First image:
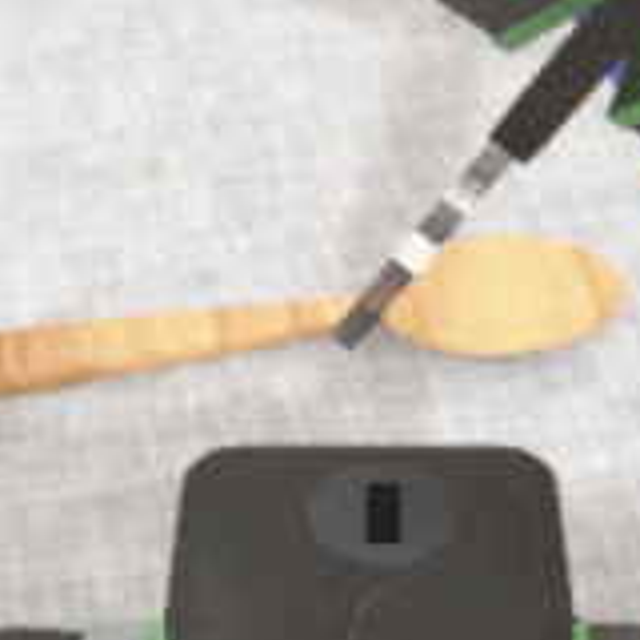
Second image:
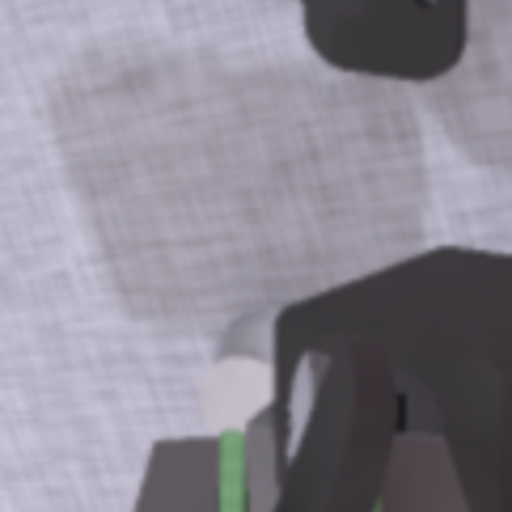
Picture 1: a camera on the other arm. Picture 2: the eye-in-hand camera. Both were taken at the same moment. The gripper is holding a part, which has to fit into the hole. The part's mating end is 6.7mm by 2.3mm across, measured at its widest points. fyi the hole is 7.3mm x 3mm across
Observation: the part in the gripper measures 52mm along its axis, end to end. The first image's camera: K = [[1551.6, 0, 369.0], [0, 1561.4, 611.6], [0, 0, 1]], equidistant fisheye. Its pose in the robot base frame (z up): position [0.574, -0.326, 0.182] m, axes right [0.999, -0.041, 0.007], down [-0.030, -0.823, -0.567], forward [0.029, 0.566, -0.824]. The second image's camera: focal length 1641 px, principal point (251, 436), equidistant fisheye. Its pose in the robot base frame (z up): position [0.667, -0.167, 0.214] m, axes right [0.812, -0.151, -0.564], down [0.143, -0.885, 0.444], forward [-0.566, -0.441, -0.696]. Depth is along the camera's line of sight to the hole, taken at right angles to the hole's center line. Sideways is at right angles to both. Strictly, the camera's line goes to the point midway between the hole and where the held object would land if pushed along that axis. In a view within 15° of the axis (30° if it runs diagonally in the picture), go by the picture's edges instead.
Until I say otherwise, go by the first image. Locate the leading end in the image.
(343, 338)

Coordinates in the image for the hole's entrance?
(383, 513)

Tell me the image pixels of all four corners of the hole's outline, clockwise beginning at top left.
(365, 484), (400, 484), (401, 543), (365, 543)

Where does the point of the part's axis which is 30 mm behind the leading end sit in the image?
(571, 68)

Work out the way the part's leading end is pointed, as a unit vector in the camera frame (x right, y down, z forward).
[-0.56, 0.57, 0.60]

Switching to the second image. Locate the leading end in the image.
(308, 373)

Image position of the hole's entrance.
(394, 424)

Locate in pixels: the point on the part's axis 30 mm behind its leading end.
(312, 484)

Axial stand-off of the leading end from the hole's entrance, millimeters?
12 mm

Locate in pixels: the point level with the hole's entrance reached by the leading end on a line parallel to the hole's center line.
(368, 345)

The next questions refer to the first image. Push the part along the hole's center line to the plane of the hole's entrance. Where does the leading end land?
(344, 448)

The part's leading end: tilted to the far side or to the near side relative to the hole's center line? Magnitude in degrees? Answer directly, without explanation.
Far side, 1°

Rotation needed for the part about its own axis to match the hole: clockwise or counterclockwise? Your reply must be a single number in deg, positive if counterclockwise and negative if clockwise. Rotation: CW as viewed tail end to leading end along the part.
20

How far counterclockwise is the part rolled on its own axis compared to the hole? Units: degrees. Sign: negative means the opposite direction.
-20

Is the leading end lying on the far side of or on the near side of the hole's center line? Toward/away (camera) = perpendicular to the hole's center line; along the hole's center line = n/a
Far side

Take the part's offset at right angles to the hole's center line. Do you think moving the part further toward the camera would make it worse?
No

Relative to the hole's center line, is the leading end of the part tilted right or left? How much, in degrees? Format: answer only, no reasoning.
Left, 34°

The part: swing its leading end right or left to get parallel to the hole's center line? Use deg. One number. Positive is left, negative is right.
-34

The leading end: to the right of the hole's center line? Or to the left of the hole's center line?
Left

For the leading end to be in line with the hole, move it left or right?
Right
